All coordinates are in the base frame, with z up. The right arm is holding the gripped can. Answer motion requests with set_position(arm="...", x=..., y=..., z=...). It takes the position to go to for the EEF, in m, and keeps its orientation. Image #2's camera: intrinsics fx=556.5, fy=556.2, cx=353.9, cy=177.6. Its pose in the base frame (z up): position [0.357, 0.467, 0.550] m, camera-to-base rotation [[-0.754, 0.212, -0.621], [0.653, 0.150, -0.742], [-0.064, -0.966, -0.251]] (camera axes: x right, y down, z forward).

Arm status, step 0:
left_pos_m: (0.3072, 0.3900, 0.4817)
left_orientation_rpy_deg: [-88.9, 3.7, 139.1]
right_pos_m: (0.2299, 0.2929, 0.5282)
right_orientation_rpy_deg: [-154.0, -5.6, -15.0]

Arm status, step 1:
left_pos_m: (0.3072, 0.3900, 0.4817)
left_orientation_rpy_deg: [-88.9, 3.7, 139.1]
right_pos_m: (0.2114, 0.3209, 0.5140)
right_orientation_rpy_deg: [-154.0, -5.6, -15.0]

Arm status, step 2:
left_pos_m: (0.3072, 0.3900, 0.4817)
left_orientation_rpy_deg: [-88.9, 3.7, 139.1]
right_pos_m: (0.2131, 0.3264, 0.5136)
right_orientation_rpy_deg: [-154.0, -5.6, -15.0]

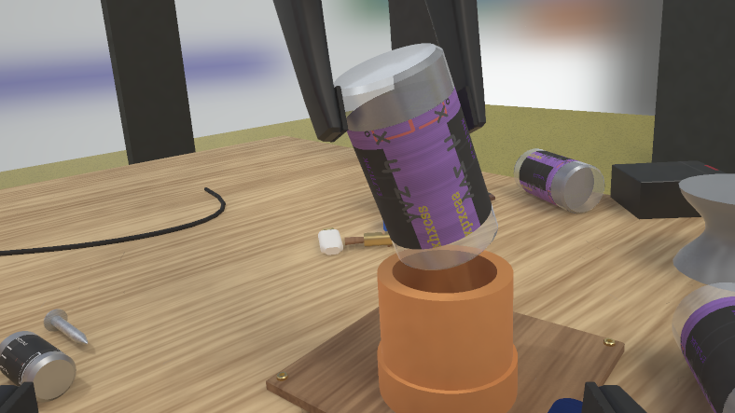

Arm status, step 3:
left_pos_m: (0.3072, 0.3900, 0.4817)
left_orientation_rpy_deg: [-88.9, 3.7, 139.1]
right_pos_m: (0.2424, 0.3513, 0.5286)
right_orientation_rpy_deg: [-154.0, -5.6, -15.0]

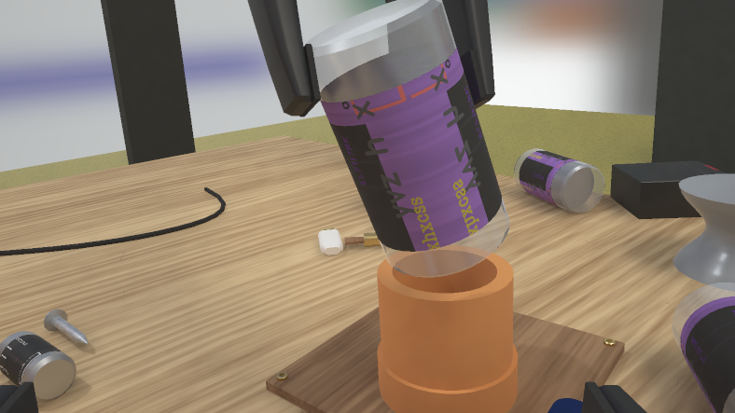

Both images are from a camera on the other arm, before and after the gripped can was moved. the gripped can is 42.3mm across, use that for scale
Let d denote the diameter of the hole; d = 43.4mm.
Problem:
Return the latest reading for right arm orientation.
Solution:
[-154.0, -5.6, -15.0]
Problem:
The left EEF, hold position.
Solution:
set_position(arm="left", x=0.3072, y=0.3900, z=0.4817)
